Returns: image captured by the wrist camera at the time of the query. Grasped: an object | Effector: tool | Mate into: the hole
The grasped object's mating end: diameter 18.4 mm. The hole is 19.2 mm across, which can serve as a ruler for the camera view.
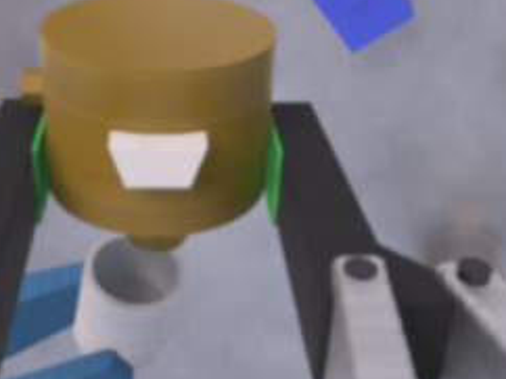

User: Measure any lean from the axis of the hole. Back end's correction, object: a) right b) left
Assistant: a
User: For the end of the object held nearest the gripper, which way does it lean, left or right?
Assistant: left
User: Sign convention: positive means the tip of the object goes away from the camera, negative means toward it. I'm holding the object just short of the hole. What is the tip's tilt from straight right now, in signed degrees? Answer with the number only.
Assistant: -12.6
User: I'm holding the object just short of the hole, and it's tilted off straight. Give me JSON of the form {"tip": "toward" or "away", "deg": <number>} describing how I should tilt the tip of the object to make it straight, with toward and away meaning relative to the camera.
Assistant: {"tip": "away", "deg": 12.6}
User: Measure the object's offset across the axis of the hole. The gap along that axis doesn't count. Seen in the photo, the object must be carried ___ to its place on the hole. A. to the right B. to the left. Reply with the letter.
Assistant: B
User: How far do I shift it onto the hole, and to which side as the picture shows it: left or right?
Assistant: 2.8 mm to the left
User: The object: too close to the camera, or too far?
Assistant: Too close
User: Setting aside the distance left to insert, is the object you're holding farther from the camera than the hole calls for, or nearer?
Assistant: Nearer
